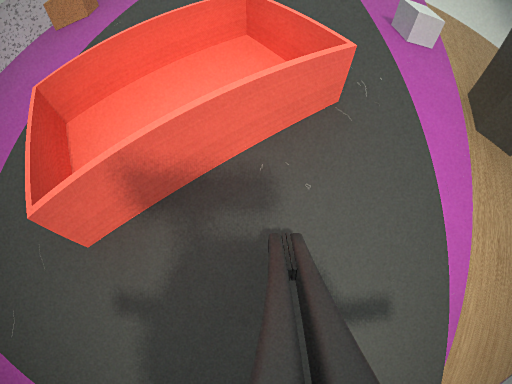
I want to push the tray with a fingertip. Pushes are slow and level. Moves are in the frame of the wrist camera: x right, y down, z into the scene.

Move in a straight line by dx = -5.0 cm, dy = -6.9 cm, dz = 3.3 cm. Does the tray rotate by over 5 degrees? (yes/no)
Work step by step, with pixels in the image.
The push goes from (284, 237) to (194, 111).
In the image, it goes mostly up.
The center of mass is at (176, 88). Projected to the push's height, it's at (177, 93).
The push's line passes through the center of mass.
Pushing up, through the center of mass, slides it with almost no turn.
Answer: no

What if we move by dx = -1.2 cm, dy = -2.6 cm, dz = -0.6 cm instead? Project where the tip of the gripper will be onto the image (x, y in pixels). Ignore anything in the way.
(258, 179)
